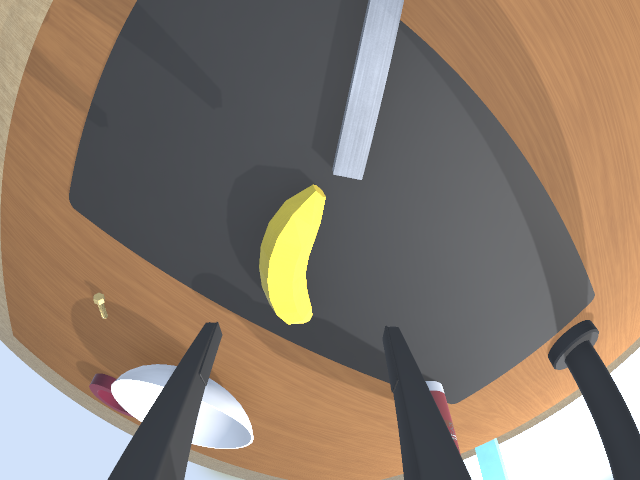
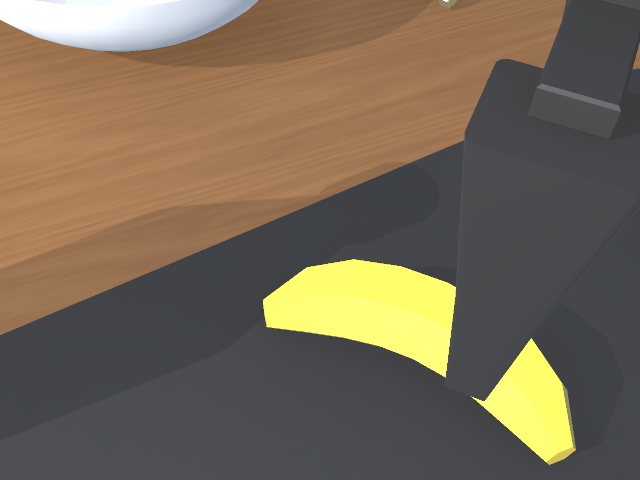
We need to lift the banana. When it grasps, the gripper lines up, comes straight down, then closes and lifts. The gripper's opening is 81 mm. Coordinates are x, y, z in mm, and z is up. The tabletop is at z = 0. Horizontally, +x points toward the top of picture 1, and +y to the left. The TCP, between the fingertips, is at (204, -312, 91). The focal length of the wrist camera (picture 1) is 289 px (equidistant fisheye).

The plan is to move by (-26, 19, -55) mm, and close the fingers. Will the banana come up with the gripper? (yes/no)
no

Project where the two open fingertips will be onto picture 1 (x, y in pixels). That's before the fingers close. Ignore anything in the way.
(224, 294) and (338, 297)
